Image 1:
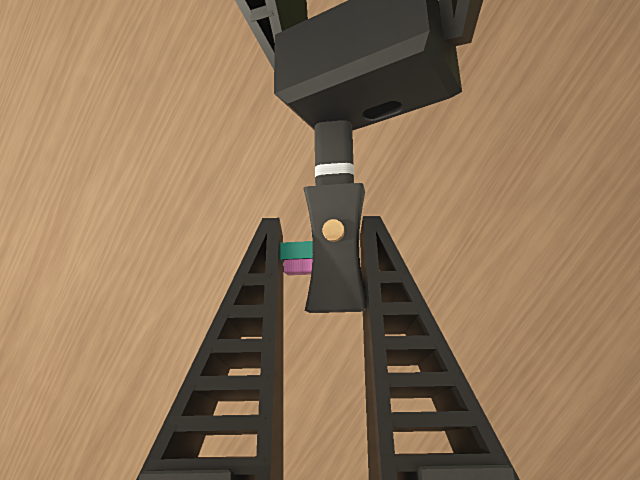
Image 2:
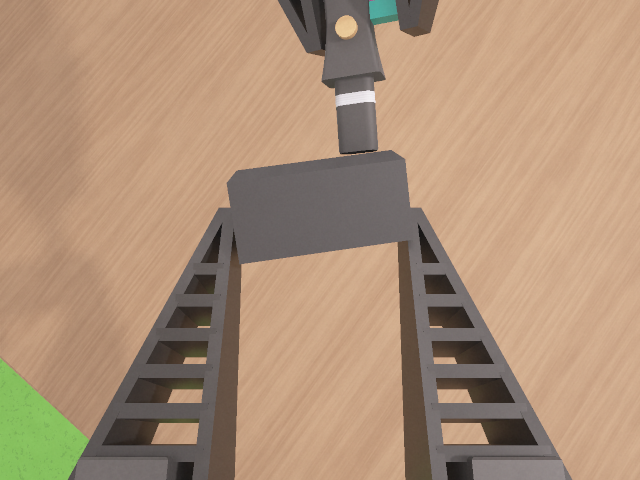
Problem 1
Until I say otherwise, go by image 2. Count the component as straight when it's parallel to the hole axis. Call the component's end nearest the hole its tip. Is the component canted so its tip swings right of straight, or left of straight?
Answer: Left
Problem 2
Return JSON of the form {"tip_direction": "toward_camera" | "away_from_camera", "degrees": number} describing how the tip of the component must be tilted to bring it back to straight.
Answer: {"tip_direction": "away_from_camera", "degrees": 7.0}
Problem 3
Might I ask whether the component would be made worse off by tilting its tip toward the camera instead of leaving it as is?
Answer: Yes
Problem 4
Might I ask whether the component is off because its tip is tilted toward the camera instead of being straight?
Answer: Yes
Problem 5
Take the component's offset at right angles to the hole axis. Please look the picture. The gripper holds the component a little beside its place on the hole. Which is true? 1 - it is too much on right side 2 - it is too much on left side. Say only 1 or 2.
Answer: 1
